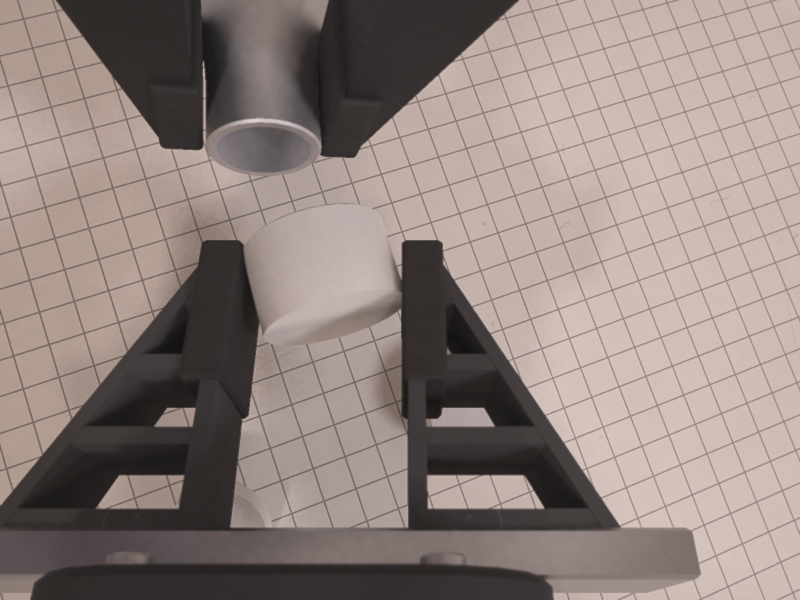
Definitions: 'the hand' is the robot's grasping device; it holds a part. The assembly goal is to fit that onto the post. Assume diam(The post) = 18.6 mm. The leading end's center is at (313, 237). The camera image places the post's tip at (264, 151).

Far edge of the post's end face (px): (267, 177)
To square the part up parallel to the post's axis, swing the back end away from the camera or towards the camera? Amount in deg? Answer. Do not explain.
3° away
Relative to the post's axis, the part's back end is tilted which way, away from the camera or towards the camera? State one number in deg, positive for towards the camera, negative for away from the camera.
3
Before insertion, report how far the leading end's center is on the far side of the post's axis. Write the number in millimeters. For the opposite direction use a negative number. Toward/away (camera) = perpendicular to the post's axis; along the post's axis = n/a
4.0
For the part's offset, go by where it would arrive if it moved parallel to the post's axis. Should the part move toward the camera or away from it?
toward
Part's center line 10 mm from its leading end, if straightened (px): (316, 295)
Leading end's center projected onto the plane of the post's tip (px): (309, 162)
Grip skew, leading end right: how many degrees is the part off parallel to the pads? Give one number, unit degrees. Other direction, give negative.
-17
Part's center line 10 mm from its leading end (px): (328, 292)
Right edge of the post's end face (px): (321, 150)
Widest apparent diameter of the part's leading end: 143 px
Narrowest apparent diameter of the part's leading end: 56 px
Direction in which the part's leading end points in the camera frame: [-0.29, -0.92, 0.27]
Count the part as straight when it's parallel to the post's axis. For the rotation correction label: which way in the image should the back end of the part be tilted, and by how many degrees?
Left, 12°
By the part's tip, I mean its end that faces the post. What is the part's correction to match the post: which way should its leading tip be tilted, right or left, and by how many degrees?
Right, 12 degrees
